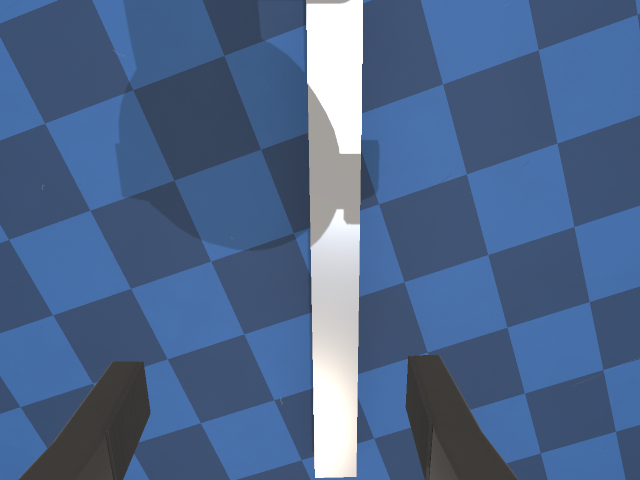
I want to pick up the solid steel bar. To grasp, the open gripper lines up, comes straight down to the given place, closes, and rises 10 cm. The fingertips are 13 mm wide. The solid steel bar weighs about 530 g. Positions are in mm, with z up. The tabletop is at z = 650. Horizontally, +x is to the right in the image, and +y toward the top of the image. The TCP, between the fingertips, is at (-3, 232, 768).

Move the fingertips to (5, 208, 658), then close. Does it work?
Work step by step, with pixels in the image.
Open fingertips: (243, 281) and (378, 278)
Their height above the table: 8 mm
Way in: clear.
The fingers overlap it by 9 mm from their tips.
Width at the pads: 19 mm
Once gripped, the pads press on it head-on.
Weight: about 530 g
Center of mass: (334, 266), 6 mm horizontally from the middle of where it's gripped
The pads can hold that.
Answer: Yes

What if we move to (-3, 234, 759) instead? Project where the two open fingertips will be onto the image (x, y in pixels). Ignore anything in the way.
(157, 358) and (400, 353)

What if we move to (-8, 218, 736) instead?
(164, 365) and (366, 361)
